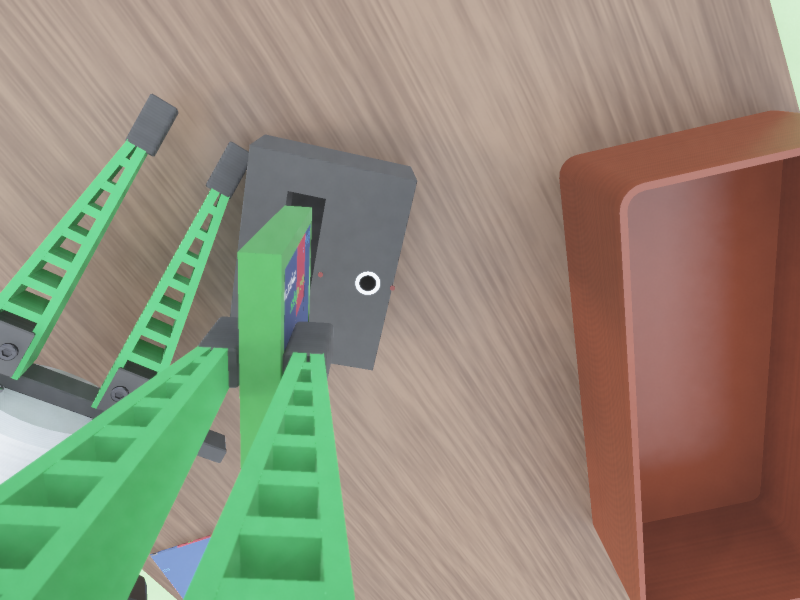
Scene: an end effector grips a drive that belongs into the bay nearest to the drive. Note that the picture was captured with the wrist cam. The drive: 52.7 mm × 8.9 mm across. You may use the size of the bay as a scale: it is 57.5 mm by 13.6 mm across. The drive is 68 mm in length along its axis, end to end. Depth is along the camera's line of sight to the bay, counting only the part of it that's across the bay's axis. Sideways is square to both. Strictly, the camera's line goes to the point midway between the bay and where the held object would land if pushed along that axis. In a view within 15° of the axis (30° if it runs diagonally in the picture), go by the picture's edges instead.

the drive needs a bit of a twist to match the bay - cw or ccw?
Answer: cw
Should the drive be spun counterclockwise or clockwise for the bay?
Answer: Clockwise
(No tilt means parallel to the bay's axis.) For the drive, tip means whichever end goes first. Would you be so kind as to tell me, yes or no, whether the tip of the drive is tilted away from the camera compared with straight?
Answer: Yes
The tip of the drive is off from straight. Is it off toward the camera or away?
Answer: away
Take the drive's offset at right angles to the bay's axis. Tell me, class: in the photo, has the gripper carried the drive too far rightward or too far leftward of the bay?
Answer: It has carried it too far rightward.
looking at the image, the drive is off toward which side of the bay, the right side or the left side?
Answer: the right side
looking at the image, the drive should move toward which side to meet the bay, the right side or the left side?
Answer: the left side
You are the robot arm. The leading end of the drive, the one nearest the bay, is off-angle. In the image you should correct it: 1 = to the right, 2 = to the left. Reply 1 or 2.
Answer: 2
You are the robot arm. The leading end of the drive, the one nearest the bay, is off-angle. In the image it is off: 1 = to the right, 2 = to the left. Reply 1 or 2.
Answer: 1
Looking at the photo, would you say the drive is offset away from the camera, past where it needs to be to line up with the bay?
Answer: No
